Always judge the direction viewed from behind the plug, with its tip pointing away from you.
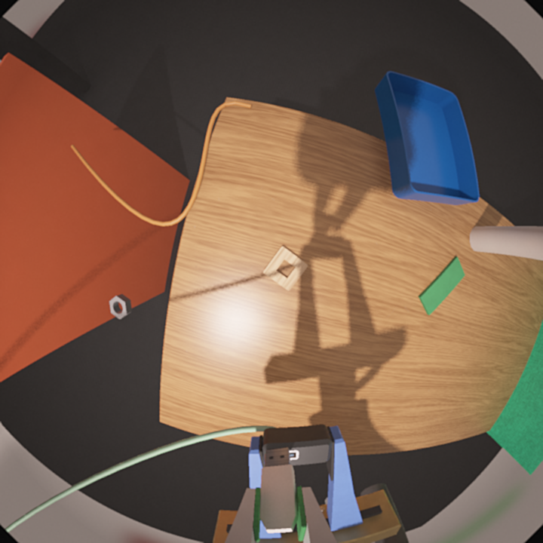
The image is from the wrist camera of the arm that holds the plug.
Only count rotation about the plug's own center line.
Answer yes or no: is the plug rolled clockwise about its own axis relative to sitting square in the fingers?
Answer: no
